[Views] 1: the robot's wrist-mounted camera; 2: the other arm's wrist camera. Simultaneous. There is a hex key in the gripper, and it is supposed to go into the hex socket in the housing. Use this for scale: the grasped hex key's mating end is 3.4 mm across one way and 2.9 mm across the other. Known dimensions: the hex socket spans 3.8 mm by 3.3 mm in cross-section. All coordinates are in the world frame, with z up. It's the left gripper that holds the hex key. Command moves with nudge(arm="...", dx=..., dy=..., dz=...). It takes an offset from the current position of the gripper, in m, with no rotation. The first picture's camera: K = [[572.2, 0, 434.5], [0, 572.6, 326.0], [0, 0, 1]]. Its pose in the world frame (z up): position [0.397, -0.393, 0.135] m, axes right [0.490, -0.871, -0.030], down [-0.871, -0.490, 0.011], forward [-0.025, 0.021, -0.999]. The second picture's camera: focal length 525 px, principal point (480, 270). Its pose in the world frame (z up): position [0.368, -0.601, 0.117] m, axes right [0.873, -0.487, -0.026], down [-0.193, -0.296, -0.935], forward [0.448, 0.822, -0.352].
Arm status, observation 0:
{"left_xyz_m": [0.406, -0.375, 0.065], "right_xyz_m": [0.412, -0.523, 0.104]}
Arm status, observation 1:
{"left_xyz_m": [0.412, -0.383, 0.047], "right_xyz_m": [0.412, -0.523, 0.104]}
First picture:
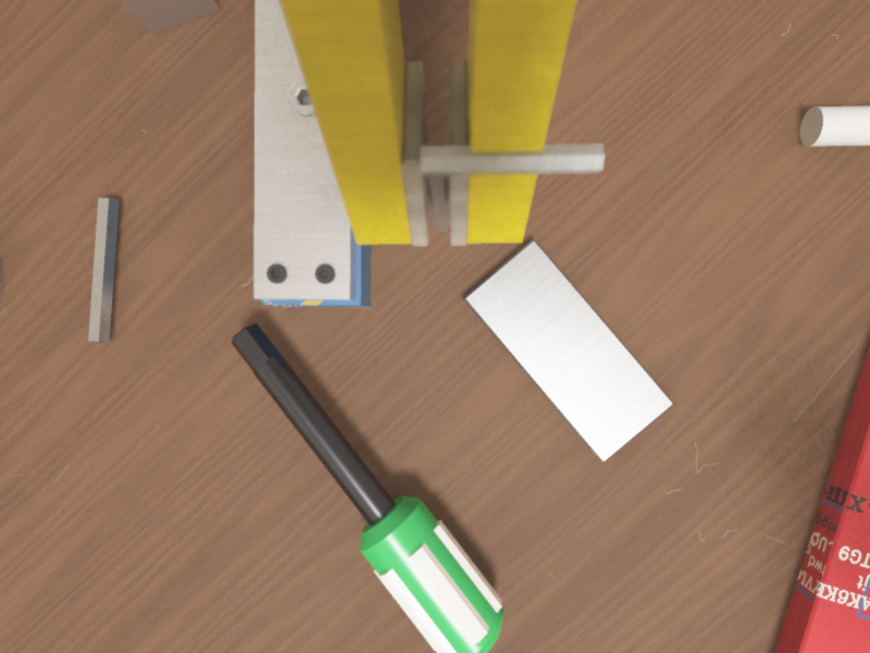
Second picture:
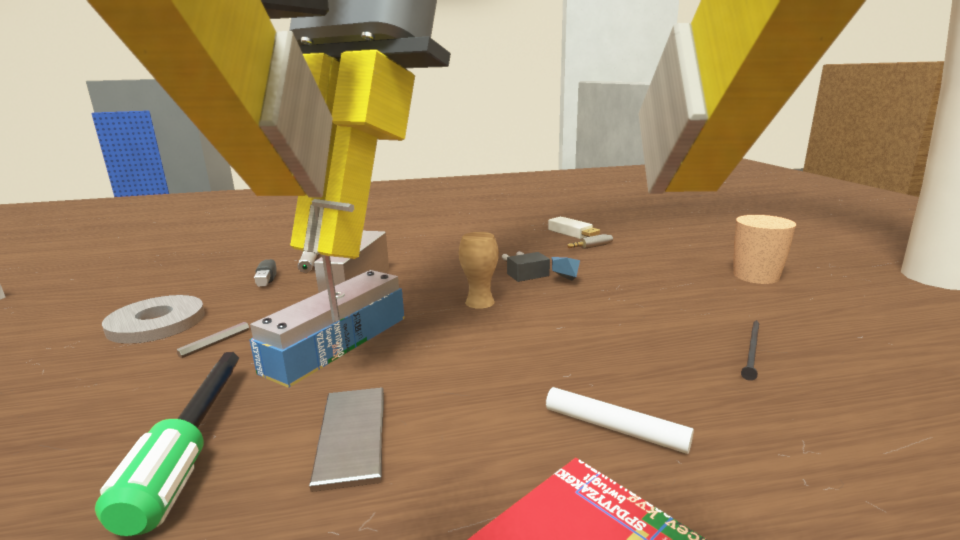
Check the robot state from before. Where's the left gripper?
[0.412, -0.383, 0.047]
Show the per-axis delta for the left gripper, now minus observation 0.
[0.006, -0.008, -0.018]
